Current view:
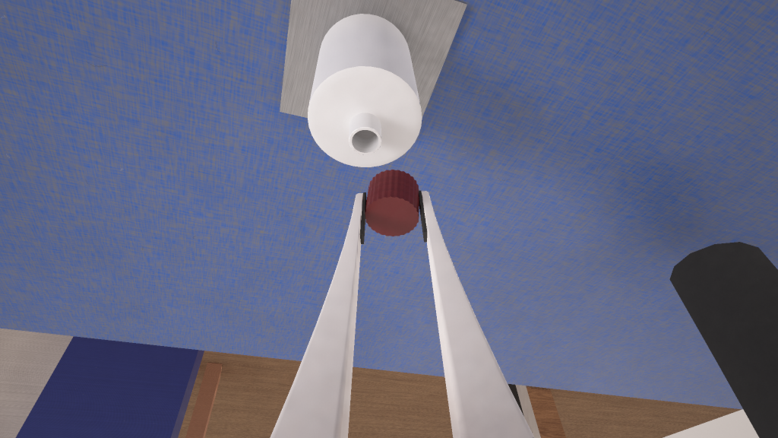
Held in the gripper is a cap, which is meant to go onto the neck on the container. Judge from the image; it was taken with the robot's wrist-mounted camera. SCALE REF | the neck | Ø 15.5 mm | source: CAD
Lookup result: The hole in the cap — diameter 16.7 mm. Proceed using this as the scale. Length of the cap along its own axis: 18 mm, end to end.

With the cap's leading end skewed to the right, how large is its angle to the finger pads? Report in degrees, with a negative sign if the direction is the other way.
4
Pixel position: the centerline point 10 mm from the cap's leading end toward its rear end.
[392, 204]
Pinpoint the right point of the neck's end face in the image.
[381, 140]
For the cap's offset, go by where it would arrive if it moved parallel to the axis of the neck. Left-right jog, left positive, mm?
11.9 mm
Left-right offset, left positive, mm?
-11.9 mm
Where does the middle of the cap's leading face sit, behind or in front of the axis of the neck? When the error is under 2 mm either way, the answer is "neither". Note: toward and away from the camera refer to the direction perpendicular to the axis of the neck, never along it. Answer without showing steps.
behind
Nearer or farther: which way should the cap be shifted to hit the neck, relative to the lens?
Nearer
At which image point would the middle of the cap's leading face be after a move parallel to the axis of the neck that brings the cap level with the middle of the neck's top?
[391, 156]
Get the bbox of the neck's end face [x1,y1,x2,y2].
[348, 127, 381, 155]
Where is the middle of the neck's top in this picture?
[365, 141]
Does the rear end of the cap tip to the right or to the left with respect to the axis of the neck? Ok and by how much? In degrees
6° left
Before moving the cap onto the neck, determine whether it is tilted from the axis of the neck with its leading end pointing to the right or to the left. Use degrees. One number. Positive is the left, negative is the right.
-6
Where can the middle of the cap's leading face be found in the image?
[393, 189]
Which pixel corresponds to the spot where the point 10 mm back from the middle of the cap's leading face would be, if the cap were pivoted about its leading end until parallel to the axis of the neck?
[394, 205]
